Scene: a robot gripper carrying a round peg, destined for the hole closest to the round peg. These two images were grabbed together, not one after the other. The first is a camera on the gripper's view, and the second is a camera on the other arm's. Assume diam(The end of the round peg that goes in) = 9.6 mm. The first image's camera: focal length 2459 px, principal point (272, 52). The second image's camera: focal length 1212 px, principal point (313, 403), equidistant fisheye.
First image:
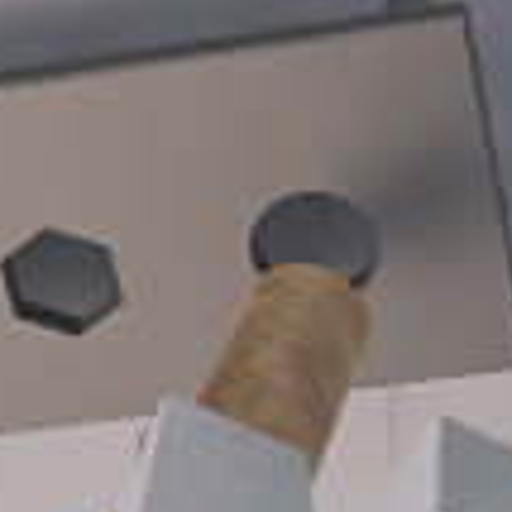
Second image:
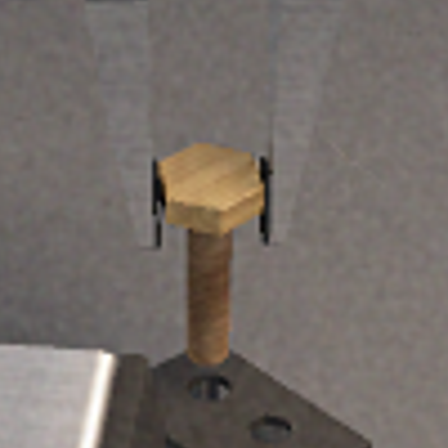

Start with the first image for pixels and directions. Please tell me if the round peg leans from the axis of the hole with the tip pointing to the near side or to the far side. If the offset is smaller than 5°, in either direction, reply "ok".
ok

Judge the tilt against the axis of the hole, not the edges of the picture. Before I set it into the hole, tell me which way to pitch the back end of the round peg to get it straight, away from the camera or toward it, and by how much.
Away from the camera by 3°

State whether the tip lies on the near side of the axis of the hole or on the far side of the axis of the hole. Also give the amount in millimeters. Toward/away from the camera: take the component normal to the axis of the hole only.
near side, 0.1 mm
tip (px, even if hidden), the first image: (309, 315)
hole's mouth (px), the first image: (315, 248)
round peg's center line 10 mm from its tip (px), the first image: (279, 383)
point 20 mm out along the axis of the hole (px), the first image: (296, 398)
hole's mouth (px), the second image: (208, 387)
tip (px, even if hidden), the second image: (207, 353)
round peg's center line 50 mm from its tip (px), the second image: (210, 174)
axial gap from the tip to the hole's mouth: 9.5 mm
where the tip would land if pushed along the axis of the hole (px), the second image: (208, 387)
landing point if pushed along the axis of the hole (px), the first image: (317, 247)
